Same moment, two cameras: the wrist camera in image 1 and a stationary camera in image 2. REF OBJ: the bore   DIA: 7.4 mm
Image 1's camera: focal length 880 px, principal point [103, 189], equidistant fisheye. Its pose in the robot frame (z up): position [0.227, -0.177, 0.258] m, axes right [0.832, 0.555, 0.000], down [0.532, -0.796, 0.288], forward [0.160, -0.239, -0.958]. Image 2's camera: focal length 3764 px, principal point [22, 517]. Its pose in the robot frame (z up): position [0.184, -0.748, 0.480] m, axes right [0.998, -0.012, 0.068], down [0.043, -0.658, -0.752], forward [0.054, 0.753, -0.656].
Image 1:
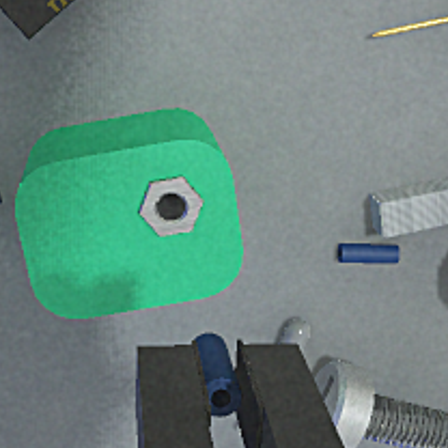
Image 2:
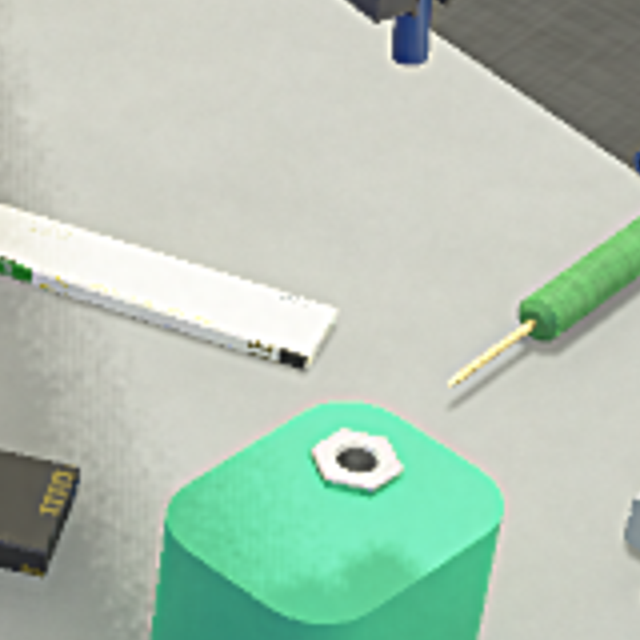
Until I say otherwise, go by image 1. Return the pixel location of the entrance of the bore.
[171, 208]
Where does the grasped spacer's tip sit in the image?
[208, 350]
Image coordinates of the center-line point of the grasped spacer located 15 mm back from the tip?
[217, 386]
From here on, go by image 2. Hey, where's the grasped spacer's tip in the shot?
[409, 56]
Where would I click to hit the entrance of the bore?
[357, 457]
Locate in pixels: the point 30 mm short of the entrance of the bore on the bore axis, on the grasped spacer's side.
[378, 328]
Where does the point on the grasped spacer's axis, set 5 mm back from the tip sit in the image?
[411, 30]
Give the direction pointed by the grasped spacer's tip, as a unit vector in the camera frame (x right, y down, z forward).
[0.01, 0.80, 0.60]
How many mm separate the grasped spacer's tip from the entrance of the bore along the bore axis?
85.9 mm
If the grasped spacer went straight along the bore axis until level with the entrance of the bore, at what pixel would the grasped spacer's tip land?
[346, 448]
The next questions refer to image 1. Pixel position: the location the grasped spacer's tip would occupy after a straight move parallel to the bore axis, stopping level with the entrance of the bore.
[170, 196]
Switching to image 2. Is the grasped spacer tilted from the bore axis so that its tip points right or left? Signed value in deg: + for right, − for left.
5
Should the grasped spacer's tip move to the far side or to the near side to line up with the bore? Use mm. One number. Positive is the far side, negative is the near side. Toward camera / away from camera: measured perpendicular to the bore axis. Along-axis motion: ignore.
-2.1
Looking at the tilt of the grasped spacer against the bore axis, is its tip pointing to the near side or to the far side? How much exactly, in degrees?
Near side, 4 degrees
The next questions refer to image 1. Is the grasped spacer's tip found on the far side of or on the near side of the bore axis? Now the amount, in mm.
Near side, 3.0 mm
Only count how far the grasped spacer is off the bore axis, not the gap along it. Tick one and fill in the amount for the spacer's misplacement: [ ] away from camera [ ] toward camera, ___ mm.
Toward camera, 3.0 mm
